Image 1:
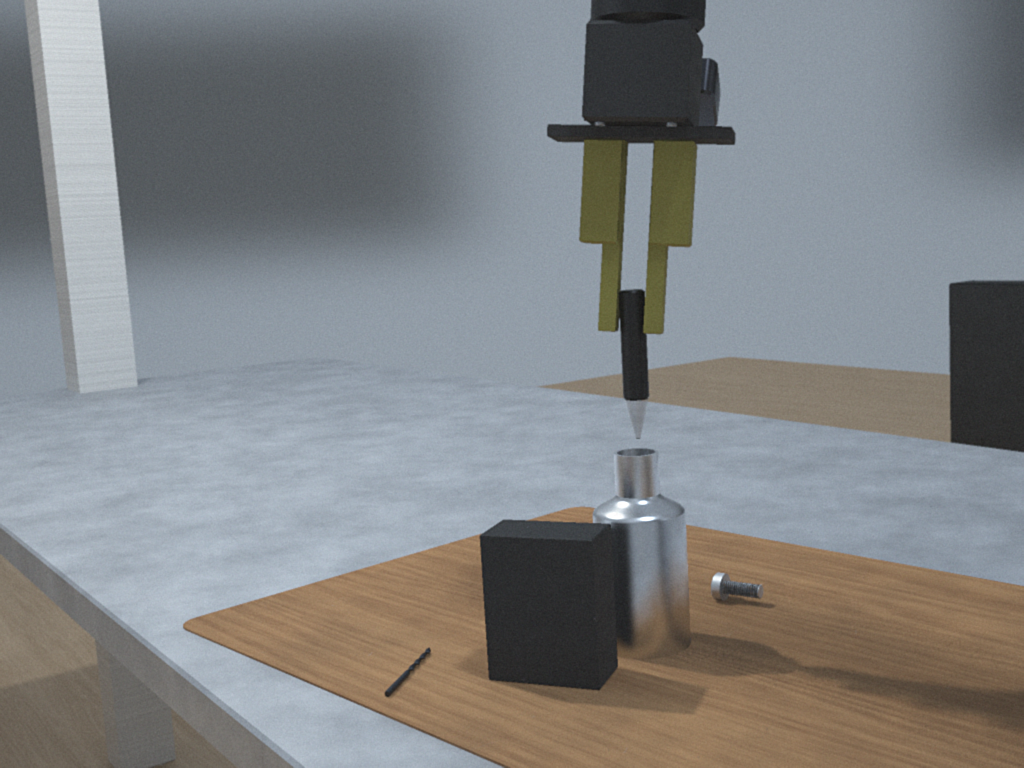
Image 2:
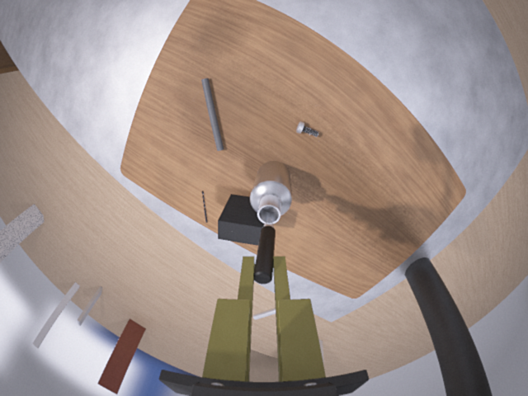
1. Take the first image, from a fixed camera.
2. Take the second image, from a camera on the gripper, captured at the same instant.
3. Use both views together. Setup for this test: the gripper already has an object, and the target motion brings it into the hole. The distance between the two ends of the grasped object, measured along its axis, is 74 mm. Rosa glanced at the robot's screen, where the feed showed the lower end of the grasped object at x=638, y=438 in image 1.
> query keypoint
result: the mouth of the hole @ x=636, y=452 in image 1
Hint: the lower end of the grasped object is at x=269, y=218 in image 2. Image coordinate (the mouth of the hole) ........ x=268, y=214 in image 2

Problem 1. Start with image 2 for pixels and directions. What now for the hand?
It's lined up and straight, so guide it straight in.
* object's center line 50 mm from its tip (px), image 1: x=633, y=339
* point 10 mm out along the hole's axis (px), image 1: x=635, y=432
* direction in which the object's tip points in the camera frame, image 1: [0.06, 0.99, 0.13]
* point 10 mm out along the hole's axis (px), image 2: x=268, y=220
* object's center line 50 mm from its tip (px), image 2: x=265, y=254
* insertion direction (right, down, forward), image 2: [0.09, -0.46, 0.88]
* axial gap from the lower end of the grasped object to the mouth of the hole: 6.9 mm
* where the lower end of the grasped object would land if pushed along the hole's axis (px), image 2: x=270, y=214
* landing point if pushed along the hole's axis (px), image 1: x=638, y=452
